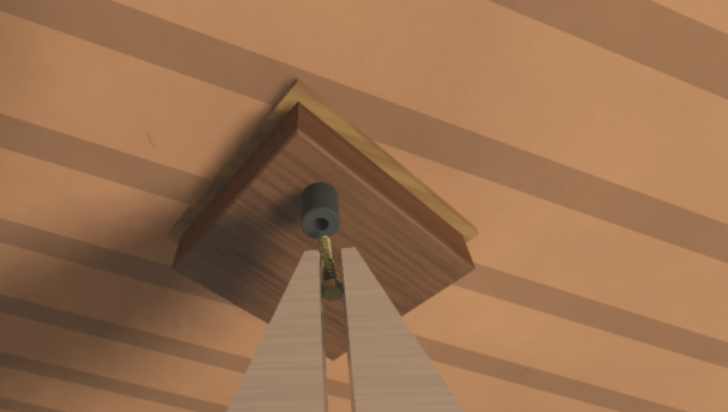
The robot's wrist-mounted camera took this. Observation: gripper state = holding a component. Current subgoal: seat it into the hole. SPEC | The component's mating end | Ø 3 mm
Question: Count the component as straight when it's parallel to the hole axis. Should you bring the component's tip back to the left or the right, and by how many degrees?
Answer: The right, 4°
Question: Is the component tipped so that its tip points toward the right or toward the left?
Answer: Its tip points toward the left.
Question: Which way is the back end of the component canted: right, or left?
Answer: It's canted right.
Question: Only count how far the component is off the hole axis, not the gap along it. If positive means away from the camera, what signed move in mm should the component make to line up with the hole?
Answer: -2.2 mm
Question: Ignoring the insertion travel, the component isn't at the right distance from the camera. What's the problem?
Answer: It's too far from the camera.
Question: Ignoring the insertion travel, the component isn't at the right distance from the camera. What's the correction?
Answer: Bring it closer to the camera.
